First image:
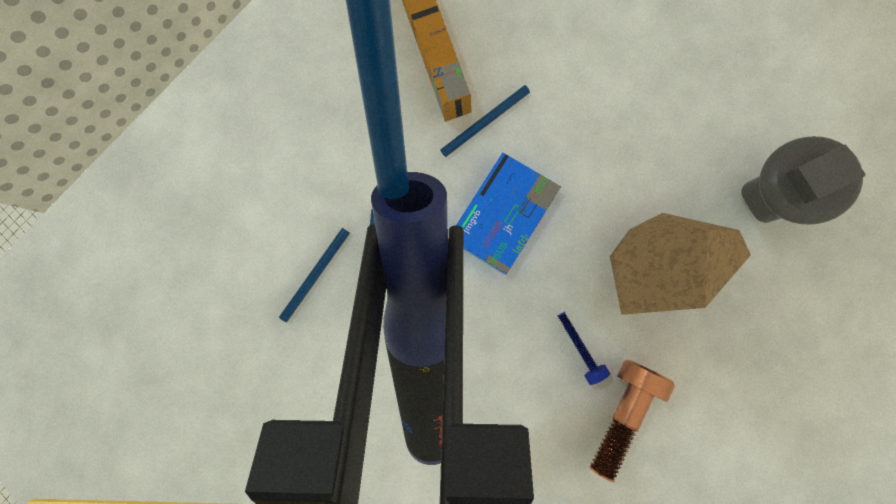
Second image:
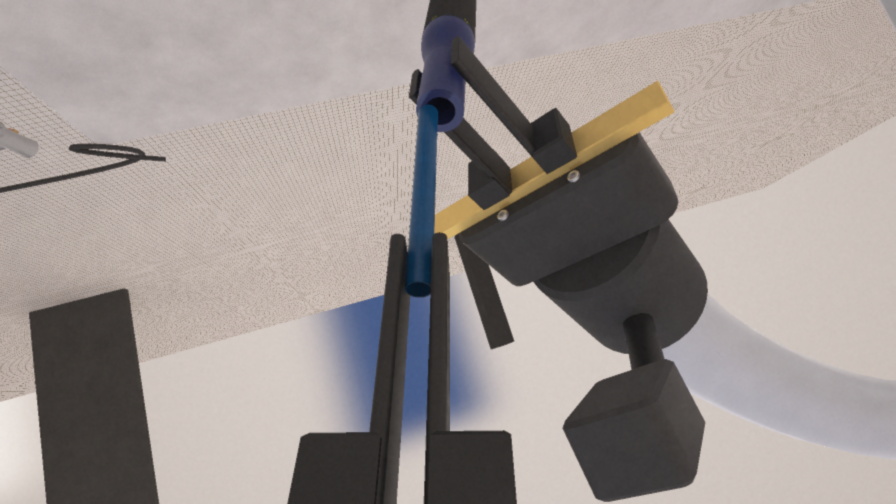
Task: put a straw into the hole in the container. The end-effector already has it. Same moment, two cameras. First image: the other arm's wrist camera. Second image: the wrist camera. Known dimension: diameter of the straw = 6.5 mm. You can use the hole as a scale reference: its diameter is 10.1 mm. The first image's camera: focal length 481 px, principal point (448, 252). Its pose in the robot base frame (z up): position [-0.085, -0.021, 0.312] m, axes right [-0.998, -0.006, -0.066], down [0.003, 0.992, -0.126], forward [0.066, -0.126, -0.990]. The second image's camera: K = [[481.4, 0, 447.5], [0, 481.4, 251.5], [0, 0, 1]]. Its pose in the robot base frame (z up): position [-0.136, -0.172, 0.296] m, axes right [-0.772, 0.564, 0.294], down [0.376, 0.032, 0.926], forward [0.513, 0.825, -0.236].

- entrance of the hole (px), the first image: (409, 195)
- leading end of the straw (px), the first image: (393, 187)
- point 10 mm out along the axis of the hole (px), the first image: (405, 156)
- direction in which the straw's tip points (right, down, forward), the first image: [0.01, 0.62, 0.79]
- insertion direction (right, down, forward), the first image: [0.01, 0.67, 0.74]
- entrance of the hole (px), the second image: (440, 111)
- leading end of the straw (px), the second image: (428, 113)
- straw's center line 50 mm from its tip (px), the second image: (422, 223)
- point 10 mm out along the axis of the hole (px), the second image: (438, 128)
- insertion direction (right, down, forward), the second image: [0.05, -0.73, 0.69]
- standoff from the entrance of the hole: 0 mm
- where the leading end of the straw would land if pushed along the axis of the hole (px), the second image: (428, 112)
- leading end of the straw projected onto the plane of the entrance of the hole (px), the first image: (393, 189)
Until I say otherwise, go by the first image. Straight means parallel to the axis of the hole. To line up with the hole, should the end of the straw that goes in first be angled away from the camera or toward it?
toward
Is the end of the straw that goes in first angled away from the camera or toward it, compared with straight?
away
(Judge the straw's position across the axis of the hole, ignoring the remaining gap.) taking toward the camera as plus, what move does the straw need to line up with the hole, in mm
+3 mm
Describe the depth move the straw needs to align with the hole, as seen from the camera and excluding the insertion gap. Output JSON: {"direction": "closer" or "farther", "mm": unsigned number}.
{"direction": "closer", "mm": 3}
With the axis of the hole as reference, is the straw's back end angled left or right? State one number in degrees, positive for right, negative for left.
-0.4
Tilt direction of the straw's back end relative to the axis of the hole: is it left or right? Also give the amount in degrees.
left, 0.4°
